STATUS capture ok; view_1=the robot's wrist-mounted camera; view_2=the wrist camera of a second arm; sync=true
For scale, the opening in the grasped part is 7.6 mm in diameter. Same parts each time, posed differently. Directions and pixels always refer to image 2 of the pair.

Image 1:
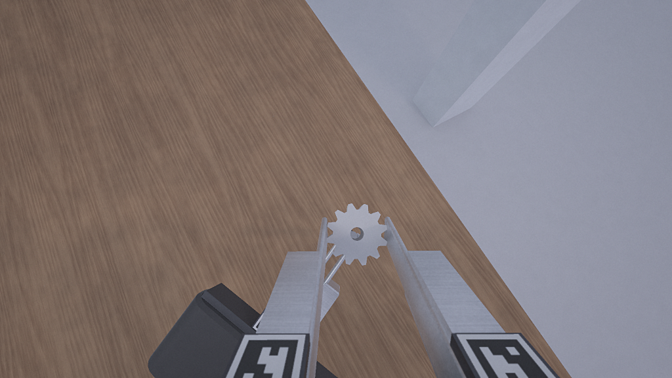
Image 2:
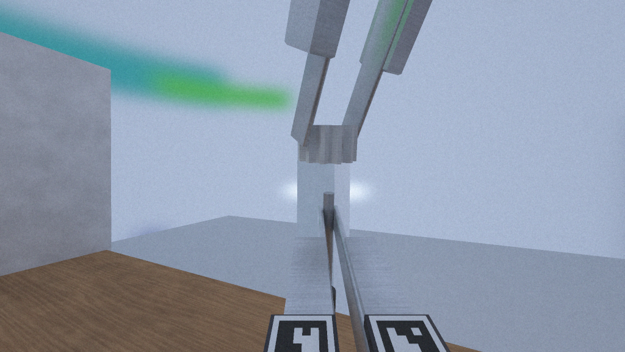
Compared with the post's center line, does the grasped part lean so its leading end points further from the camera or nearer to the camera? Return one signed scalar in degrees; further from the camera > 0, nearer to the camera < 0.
2
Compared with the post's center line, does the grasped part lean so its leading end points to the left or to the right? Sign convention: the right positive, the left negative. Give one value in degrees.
0
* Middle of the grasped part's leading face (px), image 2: [326, 159]

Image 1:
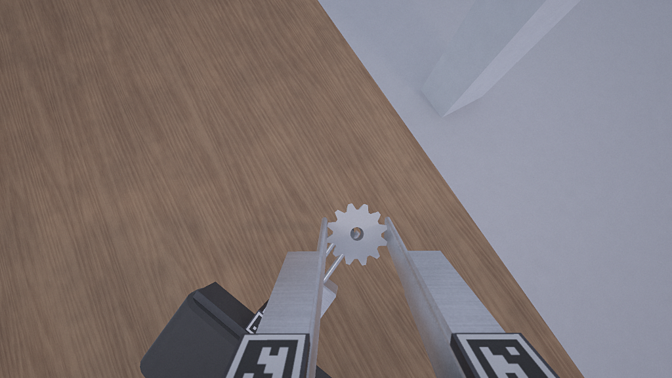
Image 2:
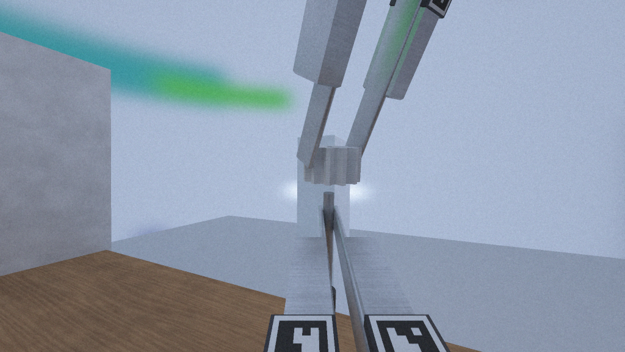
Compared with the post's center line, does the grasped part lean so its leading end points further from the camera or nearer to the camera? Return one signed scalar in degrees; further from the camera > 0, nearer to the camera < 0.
0
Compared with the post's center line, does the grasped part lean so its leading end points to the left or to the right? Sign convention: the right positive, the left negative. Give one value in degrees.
0
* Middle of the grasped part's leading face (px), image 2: [331, 179]

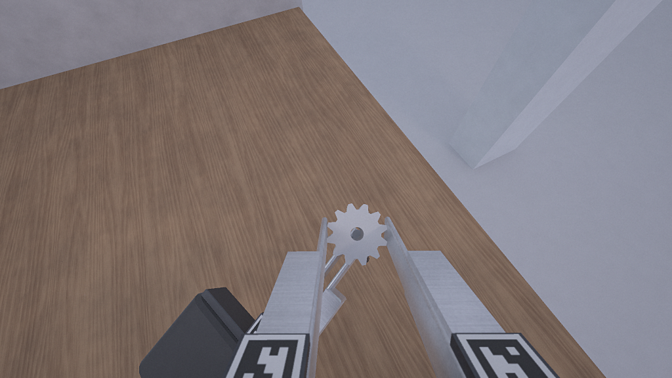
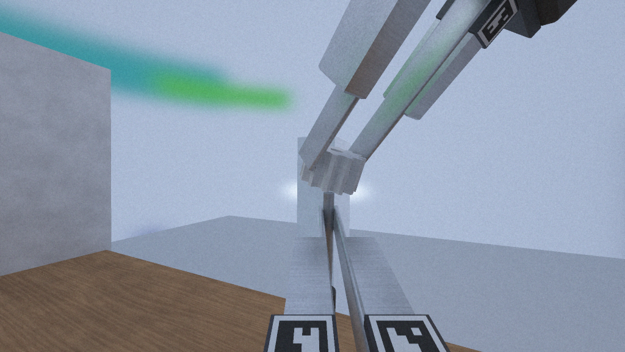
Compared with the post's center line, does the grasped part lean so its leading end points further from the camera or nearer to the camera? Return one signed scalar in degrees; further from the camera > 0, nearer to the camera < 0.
5
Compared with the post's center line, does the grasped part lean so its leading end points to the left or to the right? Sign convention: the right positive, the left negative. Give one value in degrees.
-14
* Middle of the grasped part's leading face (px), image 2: [327, 182]

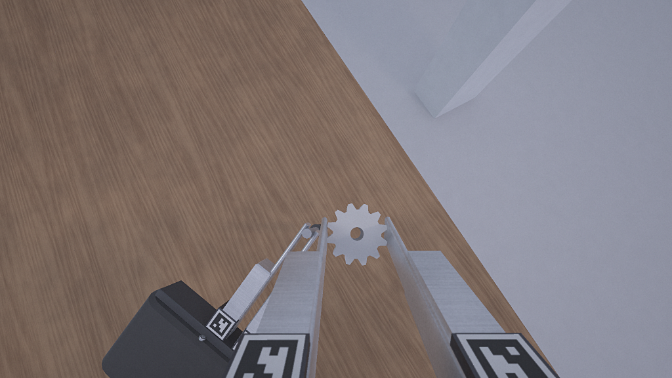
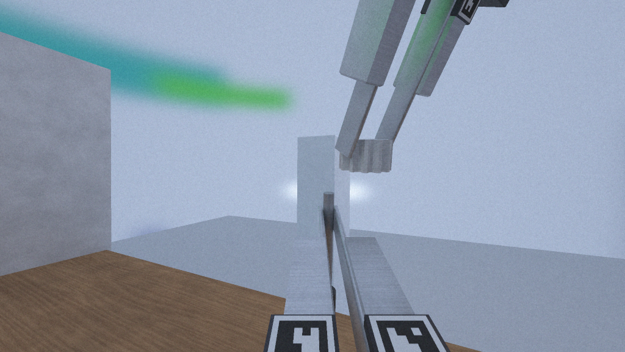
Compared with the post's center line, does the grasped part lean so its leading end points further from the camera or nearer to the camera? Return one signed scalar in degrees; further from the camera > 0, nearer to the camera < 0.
0
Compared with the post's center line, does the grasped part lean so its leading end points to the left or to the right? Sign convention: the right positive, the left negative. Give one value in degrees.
0
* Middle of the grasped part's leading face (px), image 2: [364, 169]
